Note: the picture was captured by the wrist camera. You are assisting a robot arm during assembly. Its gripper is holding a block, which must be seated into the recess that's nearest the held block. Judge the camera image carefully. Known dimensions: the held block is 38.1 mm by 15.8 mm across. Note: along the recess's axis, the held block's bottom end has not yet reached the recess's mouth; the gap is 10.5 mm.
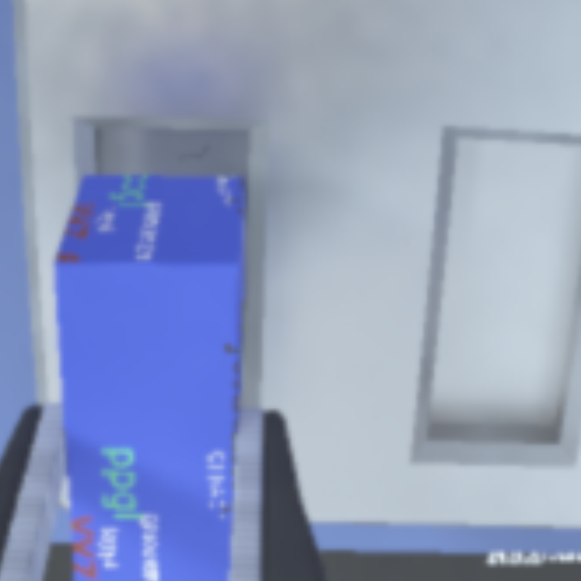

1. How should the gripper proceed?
It's lined up and straight, so slide it straight in.

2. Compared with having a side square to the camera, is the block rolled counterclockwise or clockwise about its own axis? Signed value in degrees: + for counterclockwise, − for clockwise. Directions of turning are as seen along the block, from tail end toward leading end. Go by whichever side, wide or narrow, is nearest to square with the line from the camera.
8
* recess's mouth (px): (171, 298)
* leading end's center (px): (165, 344)
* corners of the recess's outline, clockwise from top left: (91, 134), (249, 136), (243, 445), (104, 442)
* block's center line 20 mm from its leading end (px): (150, 450)
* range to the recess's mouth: 14.7 cm
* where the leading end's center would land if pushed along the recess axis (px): (172, 298)
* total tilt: 0°
